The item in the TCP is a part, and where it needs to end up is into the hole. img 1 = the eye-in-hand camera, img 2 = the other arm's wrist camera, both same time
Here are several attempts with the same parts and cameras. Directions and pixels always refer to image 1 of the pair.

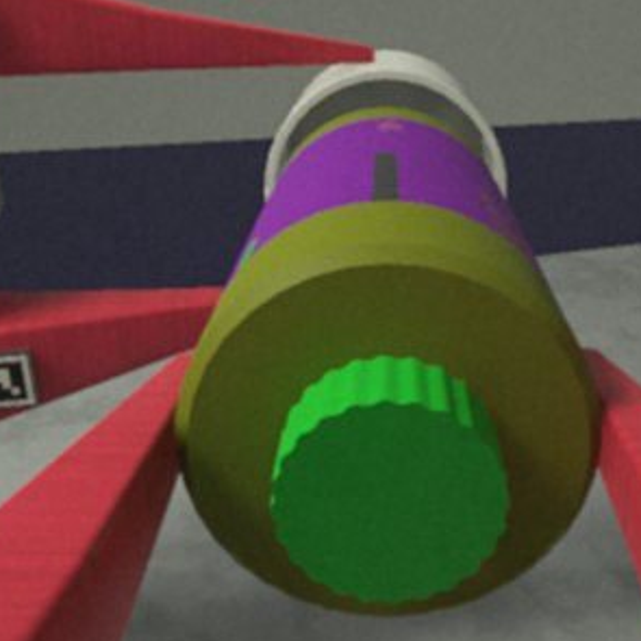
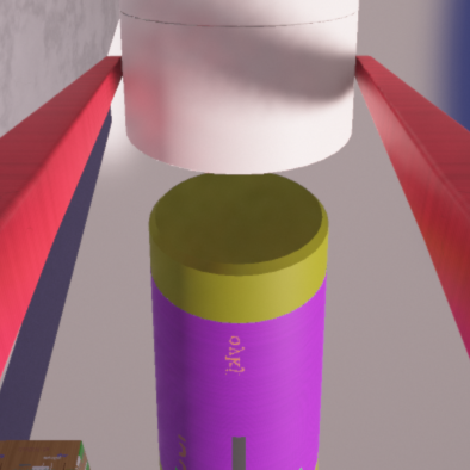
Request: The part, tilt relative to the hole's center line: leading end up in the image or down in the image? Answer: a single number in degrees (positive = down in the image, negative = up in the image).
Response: 0.0

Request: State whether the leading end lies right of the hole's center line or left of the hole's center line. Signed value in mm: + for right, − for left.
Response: 0.0
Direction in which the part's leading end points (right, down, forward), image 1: [-0.01, -0.38, 0.93]
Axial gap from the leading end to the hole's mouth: 29.7 mm

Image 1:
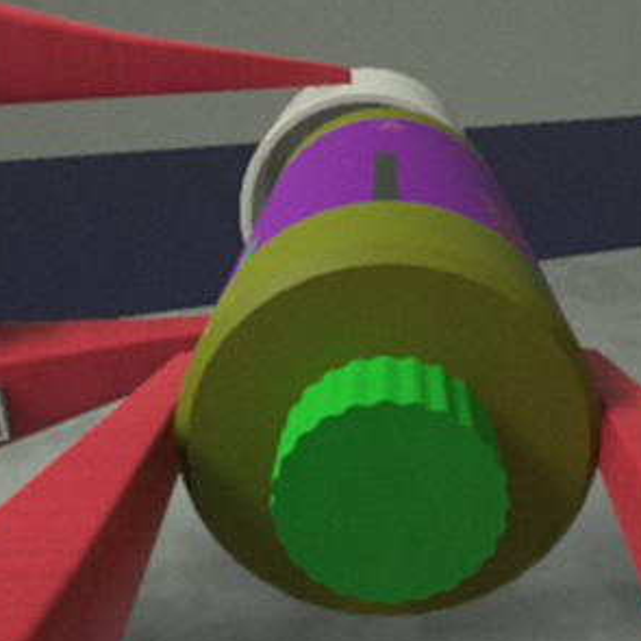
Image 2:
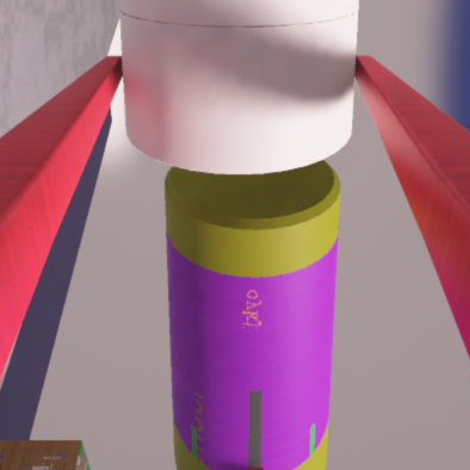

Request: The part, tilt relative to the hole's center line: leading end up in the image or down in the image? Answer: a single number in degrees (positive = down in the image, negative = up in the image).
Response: 0.0

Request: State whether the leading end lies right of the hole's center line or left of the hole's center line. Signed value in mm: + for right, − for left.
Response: 5.6
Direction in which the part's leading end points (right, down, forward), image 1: [-0.01, -0.38, 0.93]
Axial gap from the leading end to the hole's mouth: 20.0 mm

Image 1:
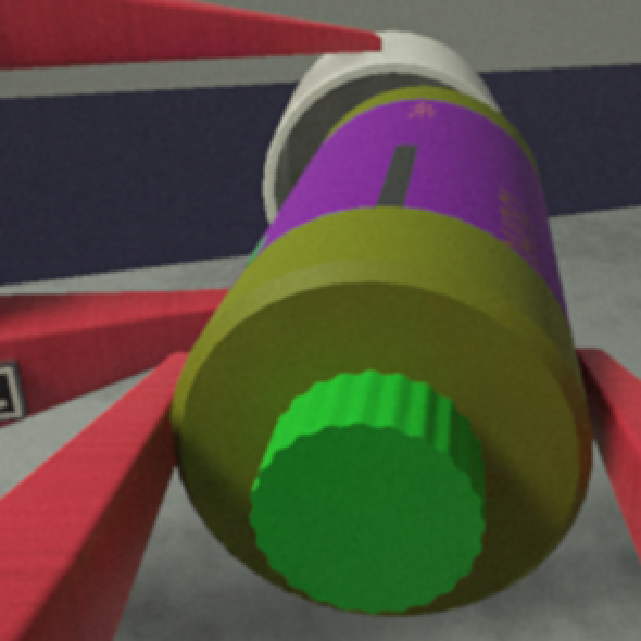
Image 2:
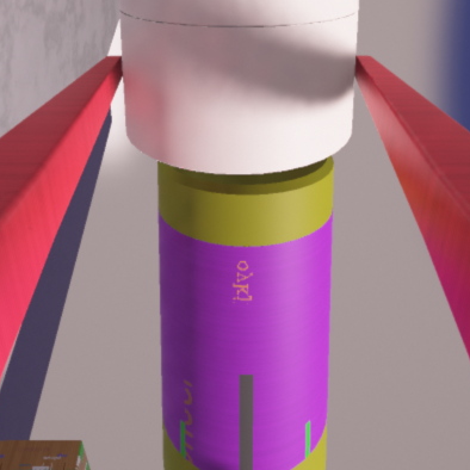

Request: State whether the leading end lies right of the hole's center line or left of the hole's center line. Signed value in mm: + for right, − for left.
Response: 7.4
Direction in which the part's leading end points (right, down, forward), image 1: [0.09, -0.43, 0.90]
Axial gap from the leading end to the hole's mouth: 13.4 mm

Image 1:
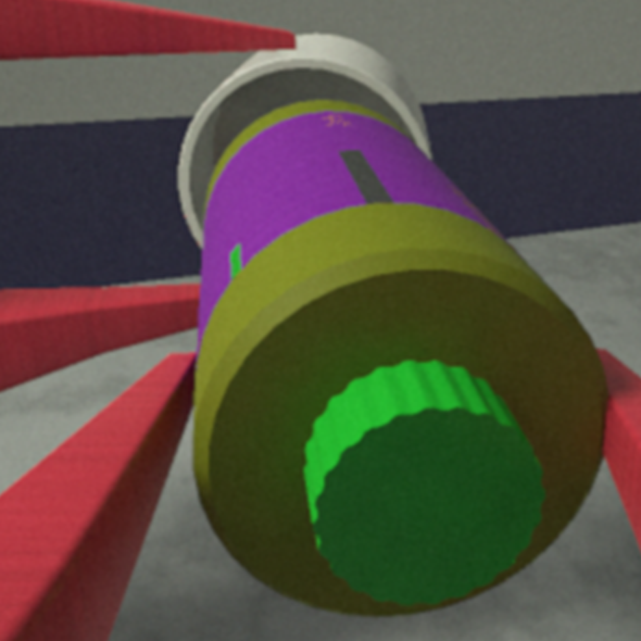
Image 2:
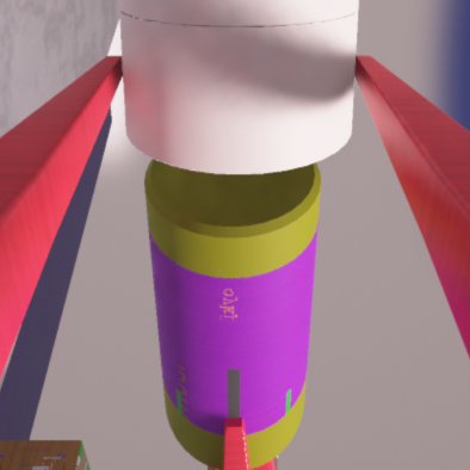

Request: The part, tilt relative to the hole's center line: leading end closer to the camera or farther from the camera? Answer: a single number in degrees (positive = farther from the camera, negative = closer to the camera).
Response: 2.8

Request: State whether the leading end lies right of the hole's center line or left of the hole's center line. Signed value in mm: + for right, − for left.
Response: 5.5
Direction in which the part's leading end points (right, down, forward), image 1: [-0.18, -0.39, 0.90]
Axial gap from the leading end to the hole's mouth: 18.0 mm
